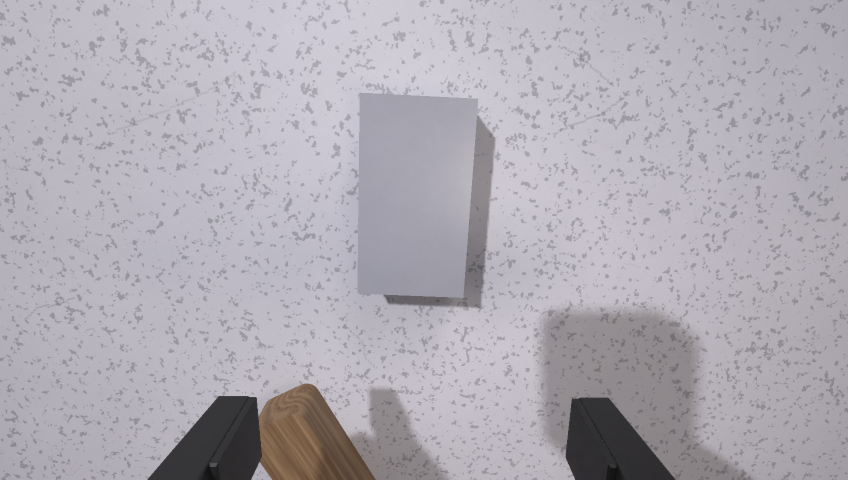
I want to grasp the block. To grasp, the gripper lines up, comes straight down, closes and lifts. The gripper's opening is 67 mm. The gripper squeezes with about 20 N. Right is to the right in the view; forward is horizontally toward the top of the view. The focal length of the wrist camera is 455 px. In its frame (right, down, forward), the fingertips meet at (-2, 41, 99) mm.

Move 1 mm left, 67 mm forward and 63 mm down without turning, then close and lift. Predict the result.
It's held firmly, and lifts cleanly.
